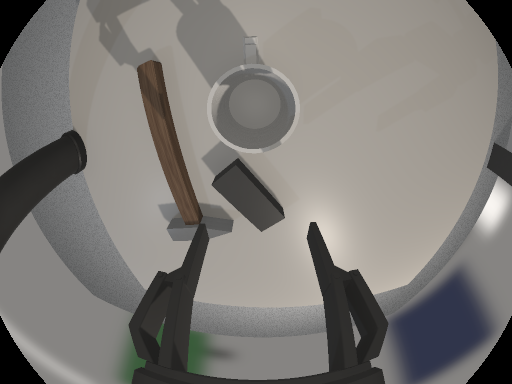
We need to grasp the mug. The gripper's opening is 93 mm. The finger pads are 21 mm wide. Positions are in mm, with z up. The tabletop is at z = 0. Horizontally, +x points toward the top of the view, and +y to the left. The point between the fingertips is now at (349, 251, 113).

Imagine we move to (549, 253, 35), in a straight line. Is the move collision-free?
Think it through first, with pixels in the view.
Path of the gripper's tip: (257, 232) to (255, 20)
Height above the table: 113 mm to 35 mm
Nothing is in the way.
Answer: Yes

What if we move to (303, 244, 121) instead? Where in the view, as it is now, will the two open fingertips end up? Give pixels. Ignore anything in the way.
(219, 267) and (306, 266)

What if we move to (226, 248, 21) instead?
(232, 246) and (285, 245)

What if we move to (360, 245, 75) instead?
(219, 200) and (307, 198)

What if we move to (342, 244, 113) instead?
(215, 237) and (313, 235)
